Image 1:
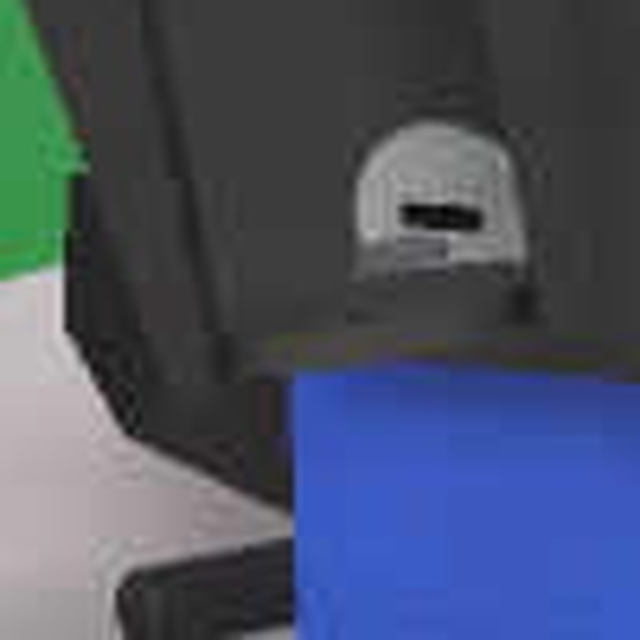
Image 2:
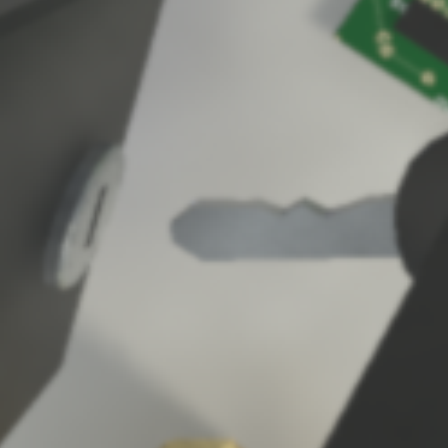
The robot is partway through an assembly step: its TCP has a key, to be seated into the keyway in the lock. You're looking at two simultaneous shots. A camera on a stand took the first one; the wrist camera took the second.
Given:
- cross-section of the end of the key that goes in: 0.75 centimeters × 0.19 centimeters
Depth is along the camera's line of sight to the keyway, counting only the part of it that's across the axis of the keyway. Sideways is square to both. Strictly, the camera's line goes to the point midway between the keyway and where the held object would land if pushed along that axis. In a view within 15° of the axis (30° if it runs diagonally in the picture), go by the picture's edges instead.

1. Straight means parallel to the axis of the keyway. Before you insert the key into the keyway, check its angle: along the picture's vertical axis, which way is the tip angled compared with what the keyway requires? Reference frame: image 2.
Down
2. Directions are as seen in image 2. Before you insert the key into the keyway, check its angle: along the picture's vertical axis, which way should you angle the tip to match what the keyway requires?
Up
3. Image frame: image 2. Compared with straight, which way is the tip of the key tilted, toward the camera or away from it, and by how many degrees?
Away from the camera, 13°
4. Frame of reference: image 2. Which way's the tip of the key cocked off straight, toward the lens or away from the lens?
Away
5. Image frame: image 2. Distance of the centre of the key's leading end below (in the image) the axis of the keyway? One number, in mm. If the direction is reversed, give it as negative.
-1.0
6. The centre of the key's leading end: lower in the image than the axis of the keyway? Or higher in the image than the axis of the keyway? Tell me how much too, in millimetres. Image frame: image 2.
higher, 1.0 mm
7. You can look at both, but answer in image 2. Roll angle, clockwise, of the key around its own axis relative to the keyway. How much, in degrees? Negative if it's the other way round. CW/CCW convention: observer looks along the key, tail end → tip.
-11
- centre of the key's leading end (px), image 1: [410, 245]
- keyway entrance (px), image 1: [441, 217]
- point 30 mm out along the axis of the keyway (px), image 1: [295, 290]
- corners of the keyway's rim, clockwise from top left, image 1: [399, 201], [482, 207], [482, 233], [400, 227]
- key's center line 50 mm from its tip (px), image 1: [374, 342]
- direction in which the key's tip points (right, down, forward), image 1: [-0.09, -0.18, 0.98]
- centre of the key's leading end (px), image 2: [173, 229]
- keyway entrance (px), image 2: [95, 216]
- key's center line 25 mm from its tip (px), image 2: [388, 225]
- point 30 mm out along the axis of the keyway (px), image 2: [348, 289]
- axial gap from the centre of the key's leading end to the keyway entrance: 8.7 mm
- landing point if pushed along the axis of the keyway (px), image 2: [99, 208]
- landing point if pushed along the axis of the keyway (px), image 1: [450, 225]
